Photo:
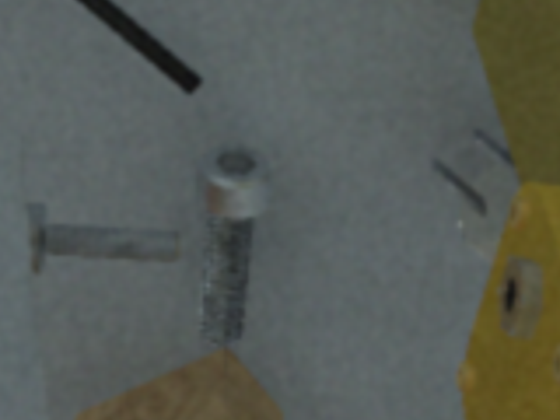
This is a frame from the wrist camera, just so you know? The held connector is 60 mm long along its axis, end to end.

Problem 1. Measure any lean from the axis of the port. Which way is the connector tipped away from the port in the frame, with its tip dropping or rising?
rising
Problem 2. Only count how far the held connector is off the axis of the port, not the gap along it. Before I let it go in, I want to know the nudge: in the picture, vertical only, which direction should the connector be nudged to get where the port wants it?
Up
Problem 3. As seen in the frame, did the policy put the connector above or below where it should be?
Below
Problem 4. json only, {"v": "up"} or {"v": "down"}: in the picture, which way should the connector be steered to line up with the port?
{"v": "up"}
